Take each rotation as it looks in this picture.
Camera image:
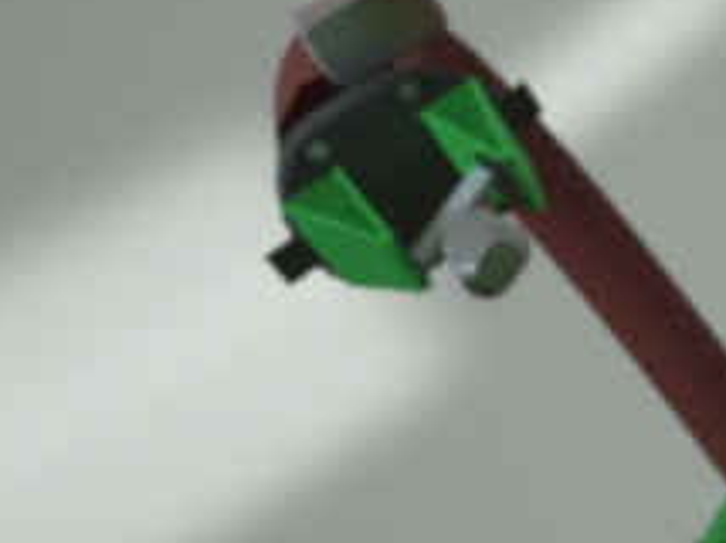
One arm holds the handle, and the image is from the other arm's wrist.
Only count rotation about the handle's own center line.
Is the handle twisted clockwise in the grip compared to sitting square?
no
